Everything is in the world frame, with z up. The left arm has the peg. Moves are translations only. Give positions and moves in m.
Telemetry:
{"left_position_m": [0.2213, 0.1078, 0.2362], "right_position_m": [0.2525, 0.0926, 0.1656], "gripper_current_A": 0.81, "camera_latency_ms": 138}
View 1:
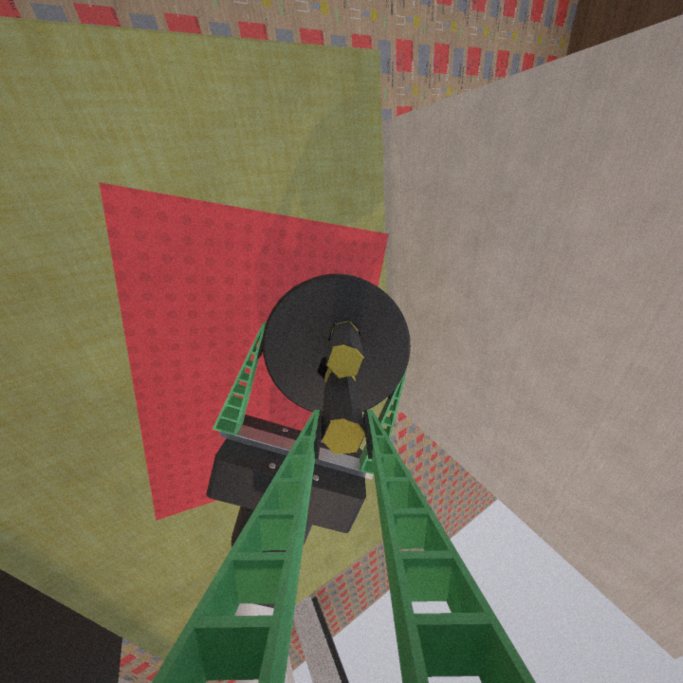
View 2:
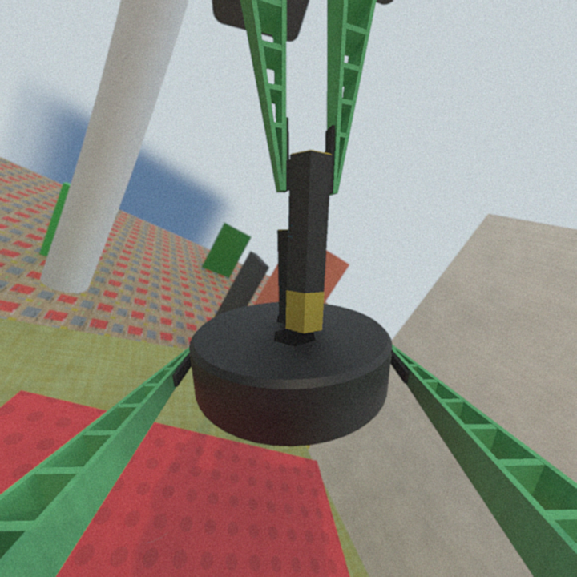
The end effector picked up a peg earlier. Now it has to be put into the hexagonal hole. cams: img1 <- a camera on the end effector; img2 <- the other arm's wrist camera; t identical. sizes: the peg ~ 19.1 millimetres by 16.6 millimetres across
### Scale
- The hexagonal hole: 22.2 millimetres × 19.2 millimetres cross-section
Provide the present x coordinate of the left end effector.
0.2213 m
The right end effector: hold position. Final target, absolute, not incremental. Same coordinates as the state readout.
[0.2525, 0.0926, 0.1656]
